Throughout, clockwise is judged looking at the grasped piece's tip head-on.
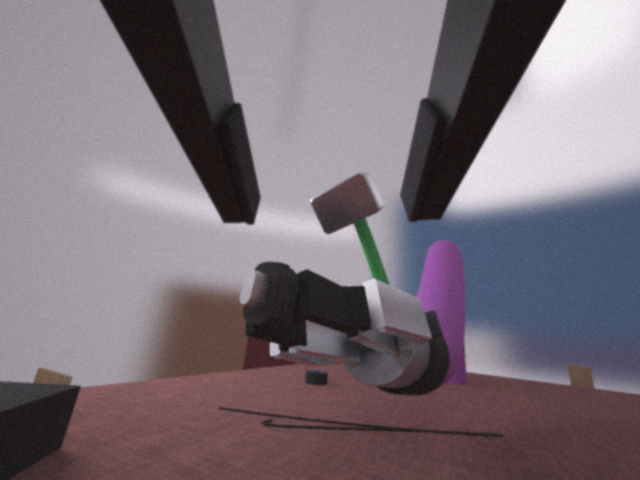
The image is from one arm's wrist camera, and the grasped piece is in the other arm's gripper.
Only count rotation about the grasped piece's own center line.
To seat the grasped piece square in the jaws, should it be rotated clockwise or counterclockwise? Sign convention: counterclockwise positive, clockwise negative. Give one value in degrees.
17
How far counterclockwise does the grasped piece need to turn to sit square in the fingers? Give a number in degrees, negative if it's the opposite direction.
17
